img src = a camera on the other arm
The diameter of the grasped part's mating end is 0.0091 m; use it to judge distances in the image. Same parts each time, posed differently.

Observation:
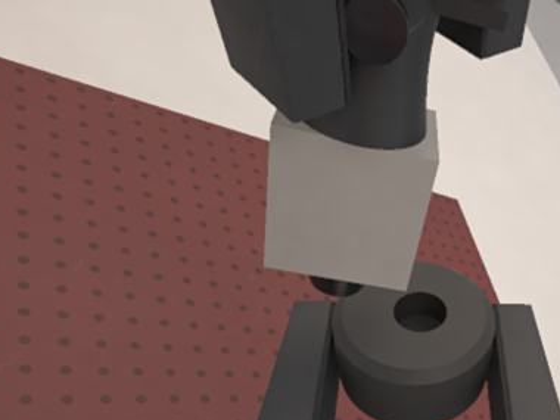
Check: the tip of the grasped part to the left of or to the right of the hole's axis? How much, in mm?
left, 14.0 mm
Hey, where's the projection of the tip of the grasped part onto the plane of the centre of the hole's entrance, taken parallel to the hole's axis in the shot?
(341, 313)
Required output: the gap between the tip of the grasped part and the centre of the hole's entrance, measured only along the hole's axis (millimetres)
8.3 mm

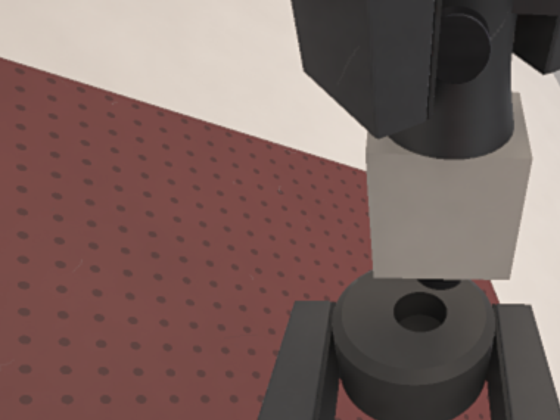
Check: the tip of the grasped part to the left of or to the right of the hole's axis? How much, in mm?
right, 3.1 mm
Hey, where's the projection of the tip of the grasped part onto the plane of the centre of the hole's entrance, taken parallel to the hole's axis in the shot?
(437, 303)
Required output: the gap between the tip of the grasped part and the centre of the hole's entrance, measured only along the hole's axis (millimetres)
8.0 mm

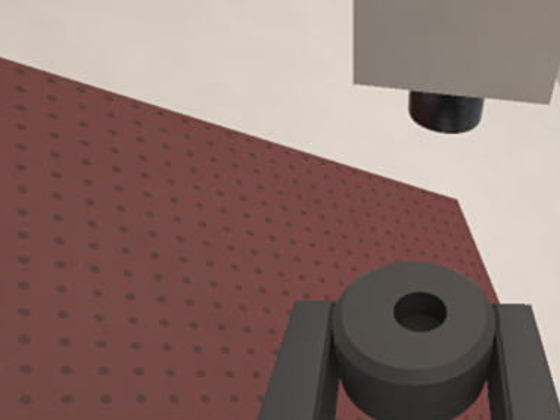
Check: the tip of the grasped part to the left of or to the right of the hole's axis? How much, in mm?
right, 2.5 mm
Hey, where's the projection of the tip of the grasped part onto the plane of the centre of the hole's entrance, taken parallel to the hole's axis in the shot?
(434, 324)
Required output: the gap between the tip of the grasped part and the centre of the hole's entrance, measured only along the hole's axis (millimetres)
39.4 mm

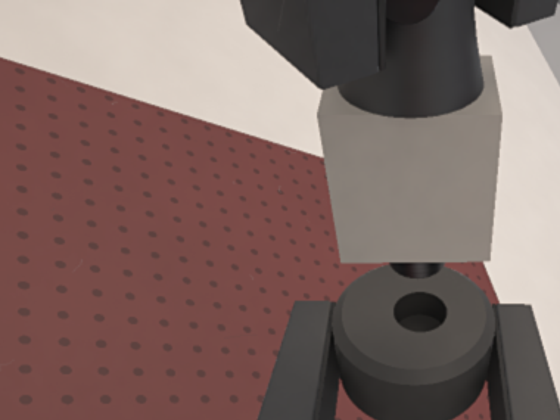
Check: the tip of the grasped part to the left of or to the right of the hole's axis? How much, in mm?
left, 0.6 mm
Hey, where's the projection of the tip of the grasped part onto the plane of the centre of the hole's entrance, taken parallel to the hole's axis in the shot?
(416, 319)
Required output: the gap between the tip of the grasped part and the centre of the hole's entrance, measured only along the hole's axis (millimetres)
14.3 mm

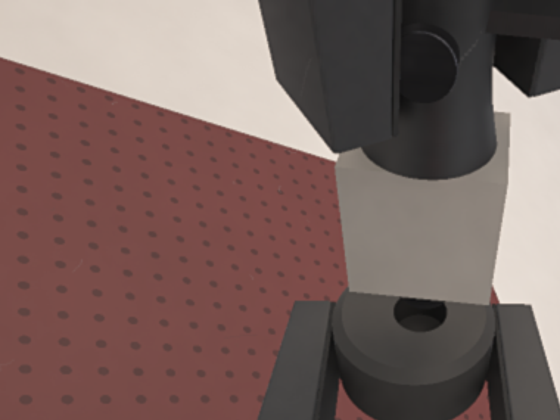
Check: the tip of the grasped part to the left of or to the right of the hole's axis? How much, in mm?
right, 0.6 mm
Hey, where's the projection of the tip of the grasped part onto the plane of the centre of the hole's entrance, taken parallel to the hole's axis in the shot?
(423, 320)
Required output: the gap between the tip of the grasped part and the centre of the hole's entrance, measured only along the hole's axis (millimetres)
7.9 mm

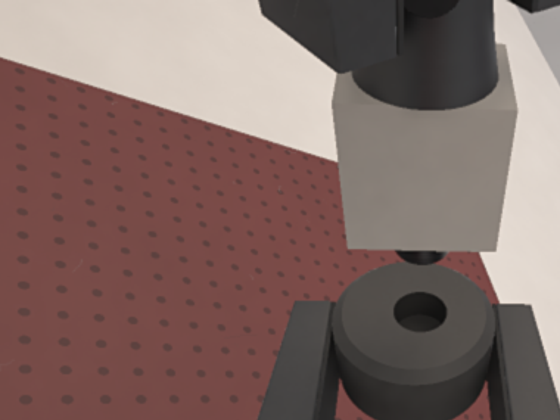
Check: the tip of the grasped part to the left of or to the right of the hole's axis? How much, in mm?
0.0 mm
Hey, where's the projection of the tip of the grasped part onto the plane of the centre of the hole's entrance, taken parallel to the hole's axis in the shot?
(420, 311)
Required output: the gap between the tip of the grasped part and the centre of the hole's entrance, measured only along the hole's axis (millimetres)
15.5 mm

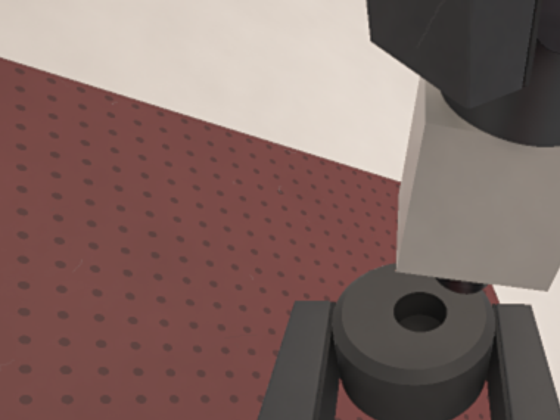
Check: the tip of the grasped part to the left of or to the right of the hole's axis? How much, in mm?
right, 6.2 mm
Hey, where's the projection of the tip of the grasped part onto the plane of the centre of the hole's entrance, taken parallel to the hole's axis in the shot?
(454, 341)
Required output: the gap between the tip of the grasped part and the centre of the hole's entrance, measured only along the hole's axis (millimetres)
16.4 mm

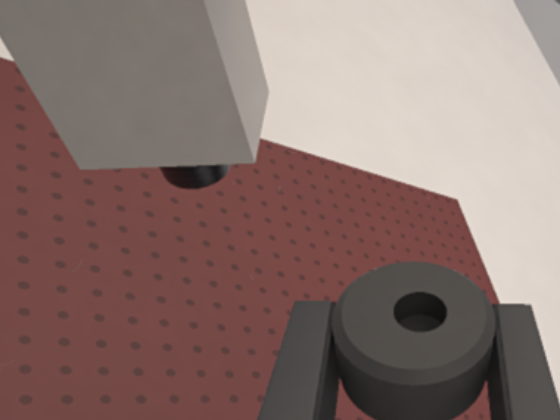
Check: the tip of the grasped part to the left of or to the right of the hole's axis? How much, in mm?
left, 30.4 mm
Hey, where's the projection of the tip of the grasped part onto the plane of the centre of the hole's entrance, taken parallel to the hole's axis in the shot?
(242, 303)
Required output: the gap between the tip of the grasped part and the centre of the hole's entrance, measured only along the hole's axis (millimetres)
27.7 mm
